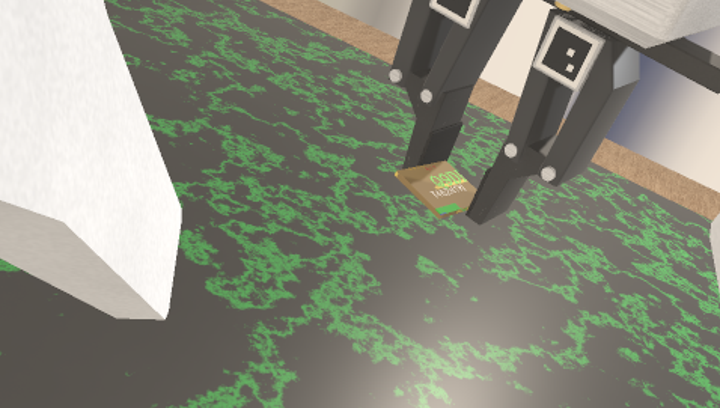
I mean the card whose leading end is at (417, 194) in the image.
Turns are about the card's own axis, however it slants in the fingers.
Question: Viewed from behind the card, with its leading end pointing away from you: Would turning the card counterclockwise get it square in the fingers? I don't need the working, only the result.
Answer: No
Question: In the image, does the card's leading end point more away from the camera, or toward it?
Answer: Toward
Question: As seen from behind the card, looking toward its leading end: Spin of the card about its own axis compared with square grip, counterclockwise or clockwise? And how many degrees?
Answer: Counterclockwise, 7°
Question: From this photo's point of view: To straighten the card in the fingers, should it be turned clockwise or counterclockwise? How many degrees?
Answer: Counterclockwise, 7°
